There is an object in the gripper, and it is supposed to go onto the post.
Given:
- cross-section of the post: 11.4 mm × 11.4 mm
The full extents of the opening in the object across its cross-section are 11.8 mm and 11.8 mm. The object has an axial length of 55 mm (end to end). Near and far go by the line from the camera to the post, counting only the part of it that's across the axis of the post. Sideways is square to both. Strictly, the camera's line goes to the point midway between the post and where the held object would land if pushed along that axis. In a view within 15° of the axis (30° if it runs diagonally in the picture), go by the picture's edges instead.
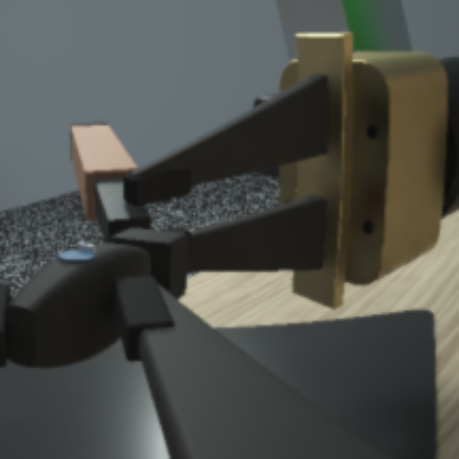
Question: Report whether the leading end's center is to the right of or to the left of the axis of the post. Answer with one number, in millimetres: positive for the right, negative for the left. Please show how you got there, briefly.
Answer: Leading end at (157, 261), post at (130, 238)
Gap along the axis ≈ 18.3 mm
Pushed straight on, it lands at (145, 236)
Its miss has a component of 14.2 px to the right
Scale that way ≈ 3.77 px/mm
Offset = 14.2 / 3.77 = 3.8 mm
=> 3.8
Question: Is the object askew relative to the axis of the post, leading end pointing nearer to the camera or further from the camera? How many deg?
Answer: 21 degrees further
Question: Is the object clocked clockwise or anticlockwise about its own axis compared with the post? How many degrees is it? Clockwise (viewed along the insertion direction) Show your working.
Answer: Across its leading end, its midline runs from (156, 291) to (158, 230)
Matched to the post, that would run from (156, 291) to (157, 230)
So it's rolled about 1° clockwise
=> 1 degree clockwise
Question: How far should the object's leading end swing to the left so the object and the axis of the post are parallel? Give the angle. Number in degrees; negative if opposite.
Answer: 29
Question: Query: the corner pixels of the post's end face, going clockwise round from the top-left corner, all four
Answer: (108, 219), (151, 216), (151, 256), (109, 259)
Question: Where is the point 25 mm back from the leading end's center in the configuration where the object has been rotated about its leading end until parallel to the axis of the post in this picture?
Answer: (179, 305)
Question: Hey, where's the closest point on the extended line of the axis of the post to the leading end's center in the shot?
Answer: (140, 263)
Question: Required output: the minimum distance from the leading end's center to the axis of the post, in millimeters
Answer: 4.0
